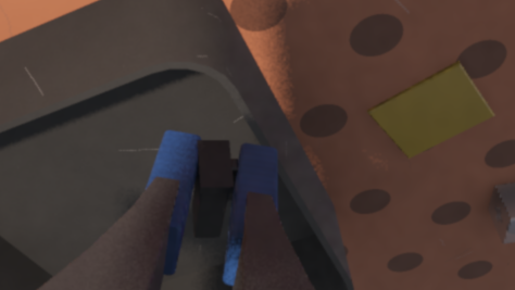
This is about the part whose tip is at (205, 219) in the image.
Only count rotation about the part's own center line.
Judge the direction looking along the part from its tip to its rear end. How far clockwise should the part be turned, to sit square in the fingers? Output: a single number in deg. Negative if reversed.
-12
